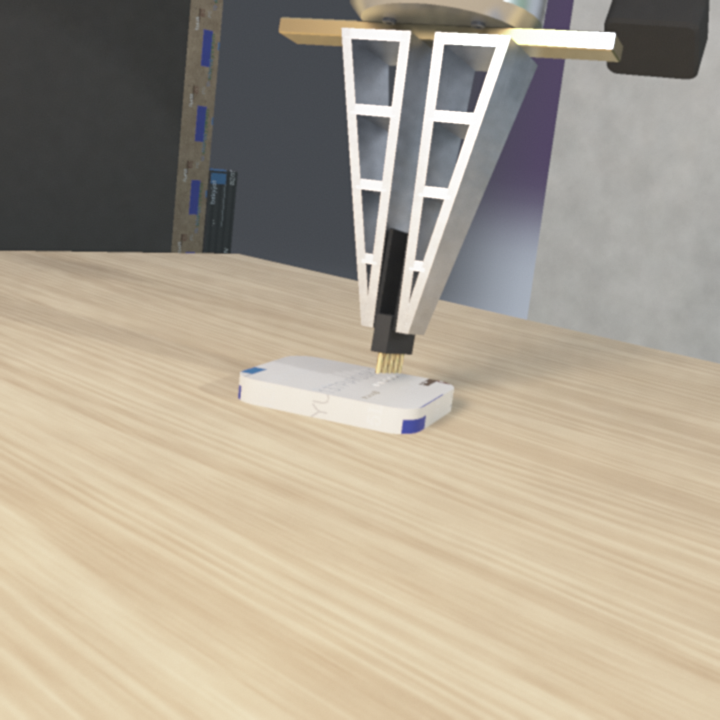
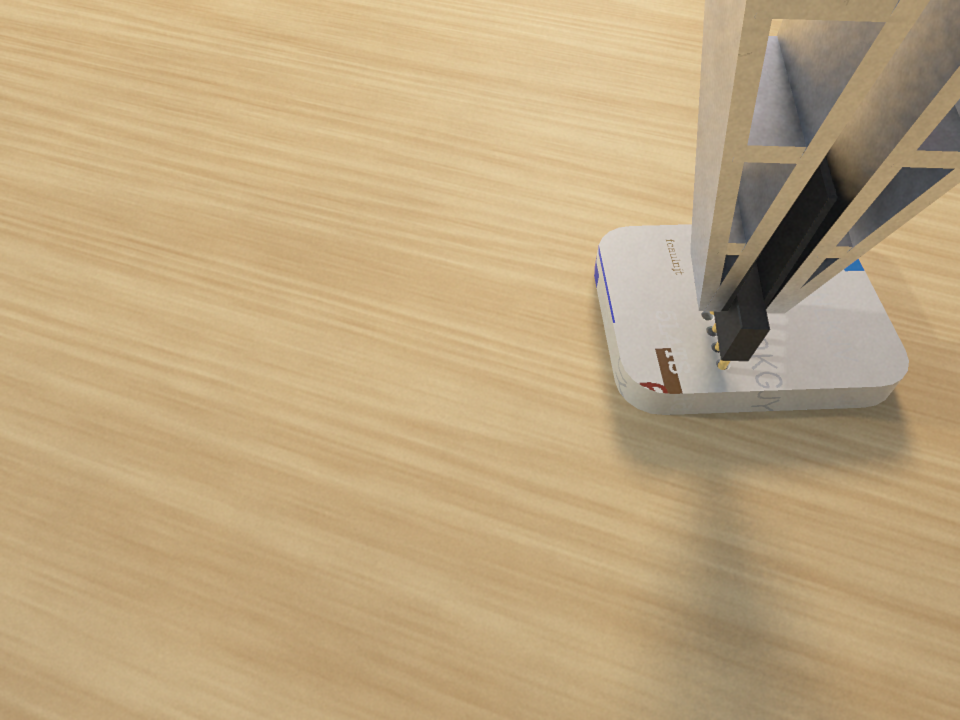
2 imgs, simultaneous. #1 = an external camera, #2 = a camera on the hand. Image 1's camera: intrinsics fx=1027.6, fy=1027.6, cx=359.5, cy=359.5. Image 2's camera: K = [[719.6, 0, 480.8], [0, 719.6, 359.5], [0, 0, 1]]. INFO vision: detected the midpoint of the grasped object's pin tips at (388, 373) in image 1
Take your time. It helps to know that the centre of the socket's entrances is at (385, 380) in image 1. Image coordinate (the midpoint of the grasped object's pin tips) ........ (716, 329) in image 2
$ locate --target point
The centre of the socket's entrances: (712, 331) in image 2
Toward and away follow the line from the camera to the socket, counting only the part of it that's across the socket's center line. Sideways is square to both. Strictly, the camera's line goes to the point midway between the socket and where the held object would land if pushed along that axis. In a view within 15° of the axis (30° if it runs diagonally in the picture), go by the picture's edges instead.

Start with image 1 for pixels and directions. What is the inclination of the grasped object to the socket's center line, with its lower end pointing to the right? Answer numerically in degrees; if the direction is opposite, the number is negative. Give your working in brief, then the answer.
Lower end at (388, 373)
10 mm back along its center line: (392, 346)
If it were straight, that would be at (391, 347)
The difference has a component of 1.2 px to the right
At about 2.68 px/mm, that's 1.2 / 2.68 = 0.4 mm
Its tail end leans asin(0.4 / 10) = 2° that way, so its lower end points to the left
Answer: -2

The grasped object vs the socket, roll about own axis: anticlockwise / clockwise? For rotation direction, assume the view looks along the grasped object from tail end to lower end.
Clockwise

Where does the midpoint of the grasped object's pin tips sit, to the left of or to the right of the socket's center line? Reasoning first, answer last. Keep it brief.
Lower end at (388, 373), socket at (385, 380)
Gap along the axis ≈ 2.7 mm
Pushed straight in, it lands at (387, 380)
Its miss has a component of 2.0 px to the right
Scale that way ≈ 2.68 px/mm
Offset = 2.0 / 2.68 = 0.7 mm
Answer: Right

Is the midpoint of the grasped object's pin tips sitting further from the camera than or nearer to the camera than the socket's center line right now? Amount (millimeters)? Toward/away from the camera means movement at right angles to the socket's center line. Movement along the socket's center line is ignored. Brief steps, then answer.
Image 1: lower end at (388, 373), socket at (385, 380)
Image 2: lower end at (716, 329), socket at (712, 331)
Let g be the gap along the axis, d the offset away from image 1's camera, and s the offset to the right in image 1
s ≈ 0.7 mm
In image 1 it looks 2.9 mm out along the axis: 0.98 g + 0.21 d = 2.9
In image 2 it looks 0.6 mm across the axis (right is positive): 0.75 d - 0.66 s = 0.6
Solving: g = 2.7 mm, d = 1.4 mm
Answer: 1.4 mm further

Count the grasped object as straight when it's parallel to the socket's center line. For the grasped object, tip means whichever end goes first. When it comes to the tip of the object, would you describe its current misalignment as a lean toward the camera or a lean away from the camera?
Toward

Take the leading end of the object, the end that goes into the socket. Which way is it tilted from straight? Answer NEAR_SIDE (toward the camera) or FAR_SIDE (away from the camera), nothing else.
NEAR_SIDE
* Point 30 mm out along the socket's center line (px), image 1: (395, 301)
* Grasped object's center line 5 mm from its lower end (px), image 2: (722, 318)
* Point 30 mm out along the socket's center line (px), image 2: (749, 241)
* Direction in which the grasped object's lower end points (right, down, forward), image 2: [-0.01, 0.49, 0.87]
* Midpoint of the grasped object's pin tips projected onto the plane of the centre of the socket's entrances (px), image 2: (713, 336)

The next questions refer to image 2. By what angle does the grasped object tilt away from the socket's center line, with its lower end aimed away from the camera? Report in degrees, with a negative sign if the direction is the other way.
7

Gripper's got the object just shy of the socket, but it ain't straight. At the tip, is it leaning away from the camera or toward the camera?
Away
